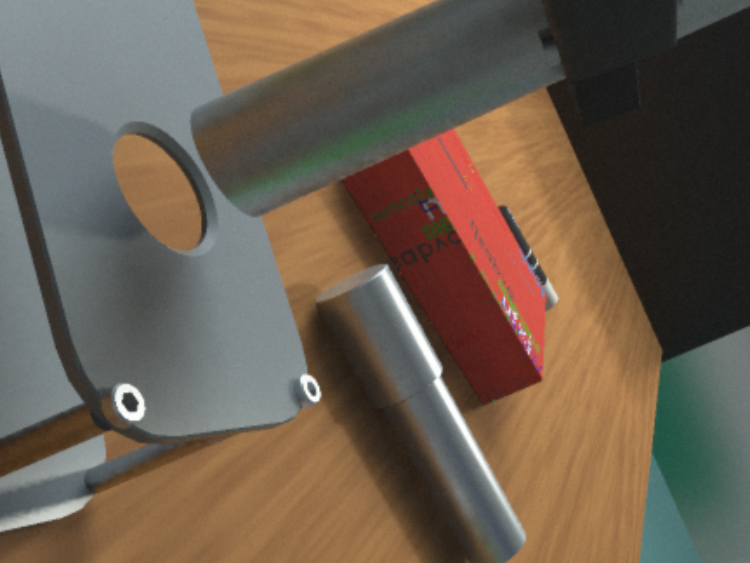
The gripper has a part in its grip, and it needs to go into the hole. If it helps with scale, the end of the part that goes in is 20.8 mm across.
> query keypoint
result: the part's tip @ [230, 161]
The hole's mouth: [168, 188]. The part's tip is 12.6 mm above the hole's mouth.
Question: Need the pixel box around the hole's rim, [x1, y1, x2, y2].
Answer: [119, 129, 212, 248]
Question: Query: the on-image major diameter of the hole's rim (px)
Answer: 134 px
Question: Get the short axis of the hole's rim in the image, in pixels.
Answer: 69 px
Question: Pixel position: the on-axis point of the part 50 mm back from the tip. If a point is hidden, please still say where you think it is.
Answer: [498, 41]
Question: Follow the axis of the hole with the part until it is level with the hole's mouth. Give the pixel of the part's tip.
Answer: [164, 190]
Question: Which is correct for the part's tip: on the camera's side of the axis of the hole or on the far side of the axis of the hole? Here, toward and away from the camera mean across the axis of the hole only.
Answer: camera's side
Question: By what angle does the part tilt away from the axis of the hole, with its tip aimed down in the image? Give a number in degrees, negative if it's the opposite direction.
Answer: 1
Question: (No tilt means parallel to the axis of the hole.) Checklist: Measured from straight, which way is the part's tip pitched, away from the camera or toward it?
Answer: The tip is pitched 5° toward the camera.
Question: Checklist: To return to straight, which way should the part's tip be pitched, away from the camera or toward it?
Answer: The tip should be pitched 5° away from the camera.
